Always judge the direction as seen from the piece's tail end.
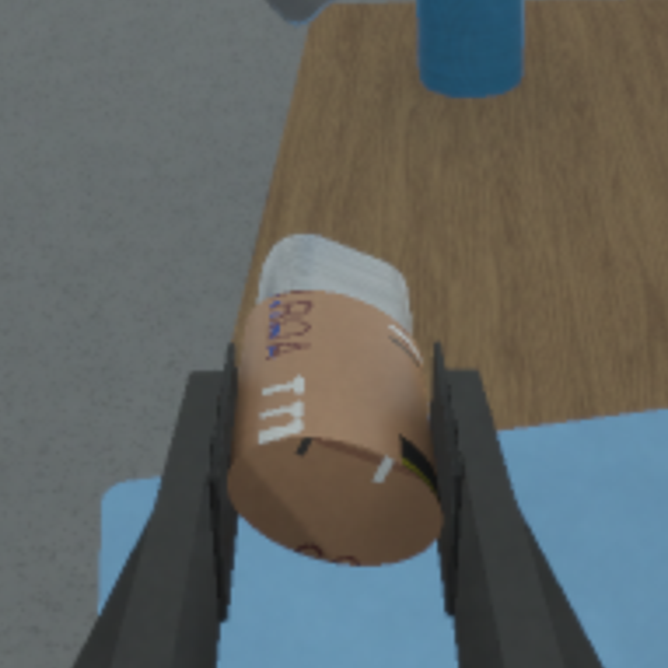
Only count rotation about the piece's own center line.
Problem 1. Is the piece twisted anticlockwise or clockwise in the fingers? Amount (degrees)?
24 deg clockwise
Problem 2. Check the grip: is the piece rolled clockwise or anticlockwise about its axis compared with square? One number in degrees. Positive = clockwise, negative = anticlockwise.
24
